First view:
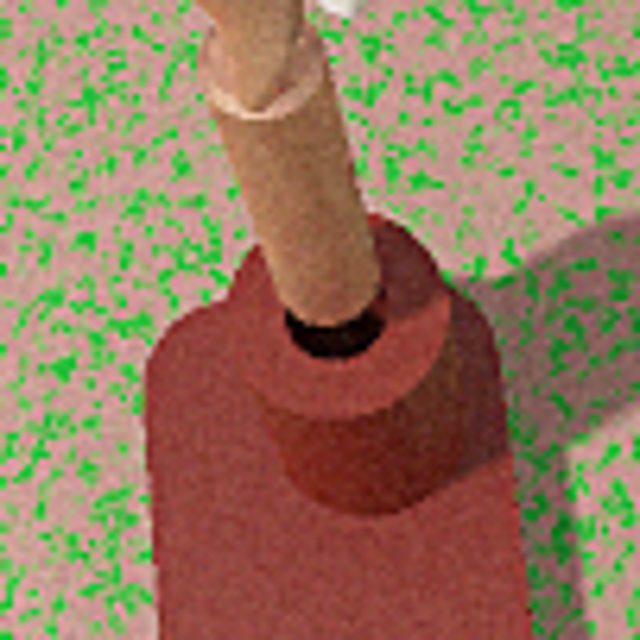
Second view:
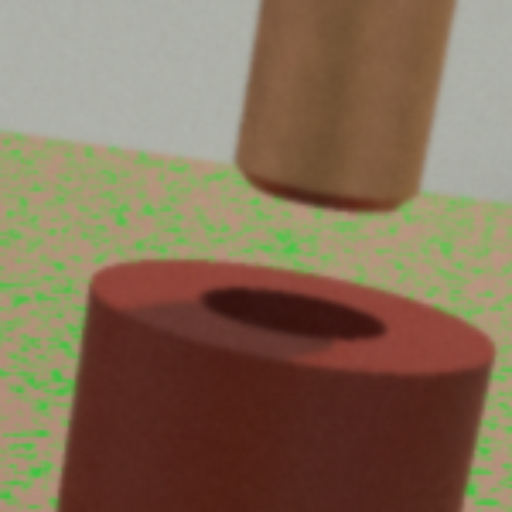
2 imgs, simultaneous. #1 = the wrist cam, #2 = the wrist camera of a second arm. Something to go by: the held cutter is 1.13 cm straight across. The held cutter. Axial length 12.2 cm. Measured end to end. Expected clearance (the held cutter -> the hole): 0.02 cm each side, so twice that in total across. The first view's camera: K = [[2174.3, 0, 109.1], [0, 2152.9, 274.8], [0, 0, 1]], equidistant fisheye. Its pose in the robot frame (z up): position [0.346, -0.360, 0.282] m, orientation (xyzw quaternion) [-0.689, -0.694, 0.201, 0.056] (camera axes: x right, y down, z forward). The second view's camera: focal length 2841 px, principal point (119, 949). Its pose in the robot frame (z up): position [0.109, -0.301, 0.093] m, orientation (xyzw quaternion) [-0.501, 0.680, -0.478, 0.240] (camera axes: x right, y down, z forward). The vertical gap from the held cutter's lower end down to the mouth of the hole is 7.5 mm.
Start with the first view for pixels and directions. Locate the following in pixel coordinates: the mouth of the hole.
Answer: (336, 311)
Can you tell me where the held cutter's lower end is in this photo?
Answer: (328, 280)
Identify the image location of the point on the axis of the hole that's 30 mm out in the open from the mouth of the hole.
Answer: (304, 209)
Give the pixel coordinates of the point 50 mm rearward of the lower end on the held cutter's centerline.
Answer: (267, 80)
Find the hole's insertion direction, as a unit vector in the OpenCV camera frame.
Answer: [0.20, 0.36, 0.91]
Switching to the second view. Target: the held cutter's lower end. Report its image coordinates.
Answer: (323, 194)
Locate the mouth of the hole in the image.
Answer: (293, 313)
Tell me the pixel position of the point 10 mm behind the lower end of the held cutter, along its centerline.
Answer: (354, 23)
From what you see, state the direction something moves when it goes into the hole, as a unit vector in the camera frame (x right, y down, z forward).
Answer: [-0.15, 0.89, 0.43]
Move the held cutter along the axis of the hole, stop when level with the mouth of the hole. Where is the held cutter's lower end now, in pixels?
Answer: (300, 317)
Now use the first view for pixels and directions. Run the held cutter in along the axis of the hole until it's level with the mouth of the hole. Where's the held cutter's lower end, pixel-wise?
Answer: (335, 303)
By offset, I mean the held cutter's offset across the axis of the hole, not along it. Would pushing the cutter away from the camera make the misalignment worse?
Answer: Yes
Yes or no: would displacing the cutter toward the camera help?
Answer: Yes
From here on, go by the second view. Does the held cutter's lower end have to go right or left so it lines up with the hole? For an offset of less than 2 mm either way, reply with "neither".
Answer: neither
